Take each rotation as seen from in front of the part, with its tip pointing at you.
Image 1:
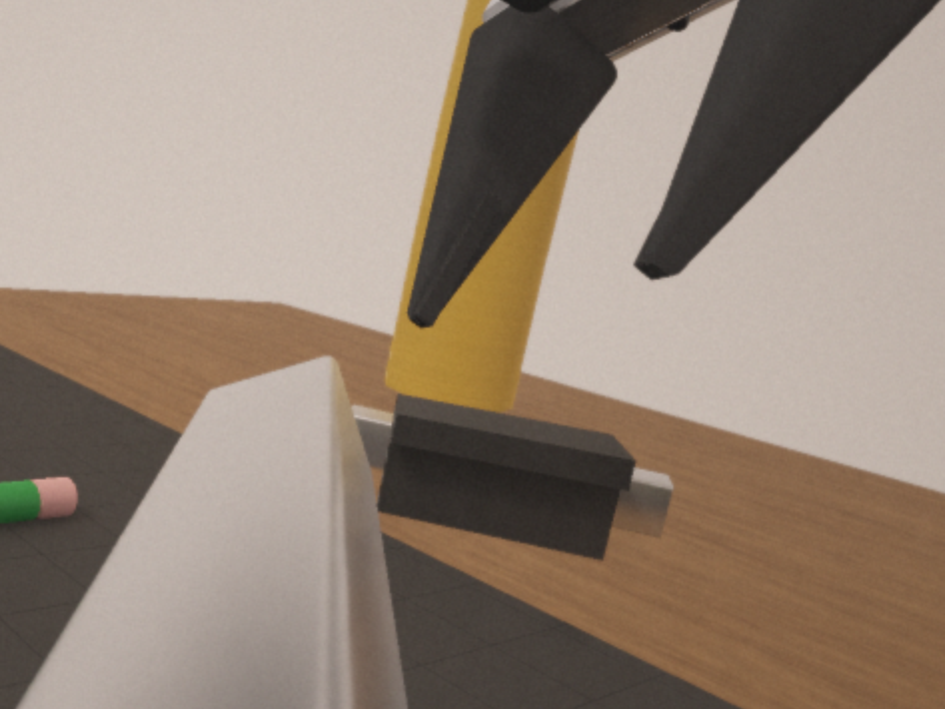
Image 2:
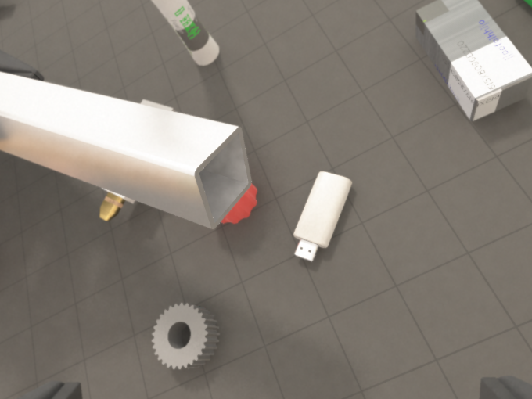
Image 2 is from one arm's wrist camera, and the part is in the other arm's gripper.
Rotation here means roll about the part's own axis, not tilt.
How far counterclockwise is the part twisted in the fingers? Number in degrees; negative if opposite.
-17
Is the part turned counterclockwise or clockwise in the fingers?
clockwise
